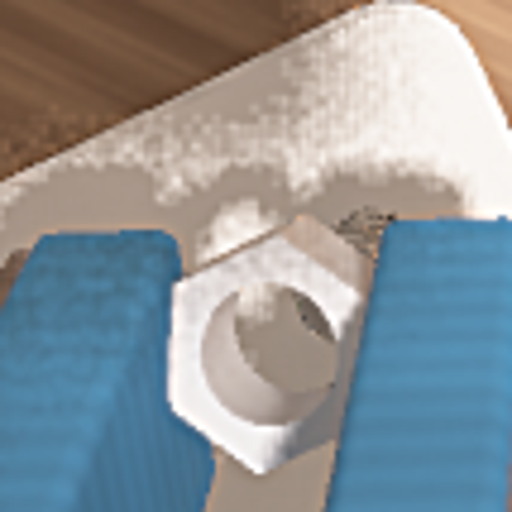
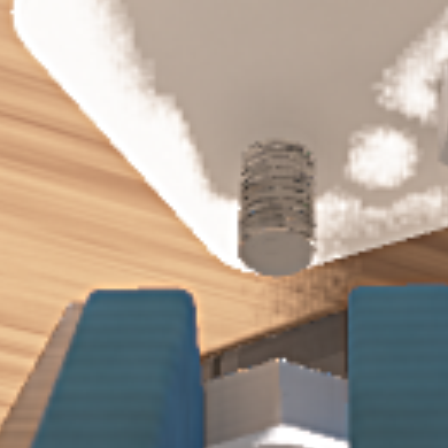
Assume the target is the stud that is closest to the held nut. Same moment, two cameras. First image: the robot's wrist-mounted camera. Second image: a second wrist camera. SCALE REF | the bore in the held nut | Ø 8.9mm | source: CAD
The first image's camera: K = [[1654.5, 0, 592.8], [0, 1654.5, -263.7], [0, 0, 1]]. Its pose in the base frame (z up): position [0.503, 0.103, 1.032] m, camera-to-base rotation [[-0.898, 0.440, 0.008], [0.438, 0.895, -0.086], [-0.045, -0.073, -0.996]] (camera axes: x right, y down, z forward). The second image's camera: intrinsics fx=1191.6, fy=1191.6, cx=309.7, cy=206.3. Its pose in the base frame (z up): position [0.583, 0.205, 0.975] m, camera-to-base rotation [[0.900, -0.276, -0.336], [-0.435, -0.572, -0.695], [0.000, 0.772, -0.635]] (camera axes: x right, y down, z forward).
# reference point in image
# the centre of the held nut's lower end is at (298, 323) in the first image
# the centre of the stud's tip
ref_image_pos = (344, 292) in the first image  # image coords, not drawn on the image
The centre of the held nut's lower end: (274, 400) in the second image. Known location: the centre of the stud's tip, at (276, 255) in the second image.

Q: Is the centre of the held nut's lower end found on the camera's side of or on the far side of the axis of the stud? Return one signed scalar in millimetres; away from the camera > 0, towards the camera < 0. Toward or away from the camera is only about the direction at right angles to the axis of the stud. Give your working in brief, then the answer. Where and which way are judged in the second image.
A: The second image: leading end at (274, 400), stud at (276, 255)
The first image: leading end at (298, 323), stud at (344, 292)
Let g be the gap along the axis, d the offset away from the second image's camera, and s the offset to the right in the second image
s ≈ 0.1 mm
In the second image it looks 13.3 mm out along the axis: 0.8 g + 0.6 d = 13.3
In the first image it looks 3.3 mm out along the axis: 0.31 g - 0.78 d + 0.55 s = 3.3
Solving: g = 15.2 mm, d = 1.9 mm
Answer: 1.9
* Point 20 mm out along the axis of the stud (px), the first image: (283, 374)
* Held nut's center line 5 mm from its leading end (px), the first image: (277, 345)
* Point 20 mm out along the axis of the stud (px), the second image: (271, 436)
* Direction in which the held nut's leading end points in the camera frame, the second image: [-0.06, -0.77, 0.64]
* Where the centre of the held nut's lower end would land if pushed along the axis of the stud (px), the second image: (277, 266)
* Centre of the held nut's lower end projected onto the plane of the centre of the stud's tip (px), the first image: (343, 267)
